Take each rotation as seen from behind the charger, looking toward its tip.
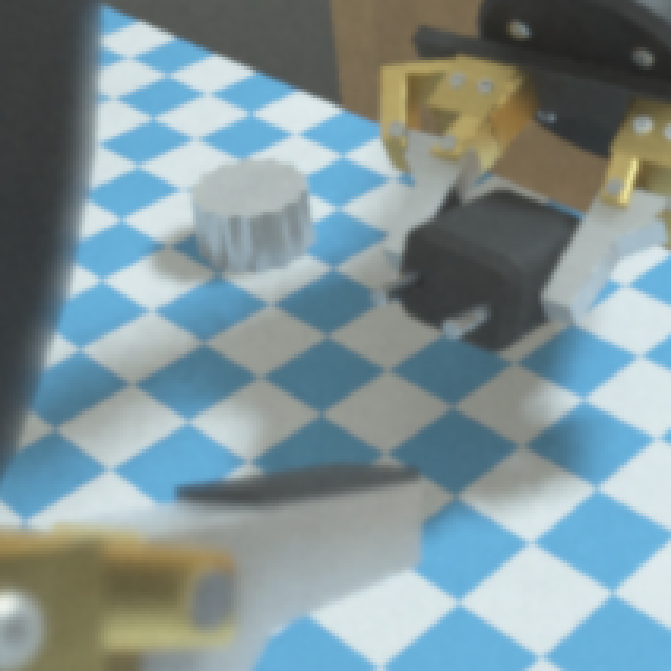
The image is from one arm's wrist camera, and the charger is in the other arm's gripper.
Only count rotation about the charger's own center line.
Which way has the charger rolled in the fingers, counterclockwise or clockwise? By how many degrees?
6° counterclockwise

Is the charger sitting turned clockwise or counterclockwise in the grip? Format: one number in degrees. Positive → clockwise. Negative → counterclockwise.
-6
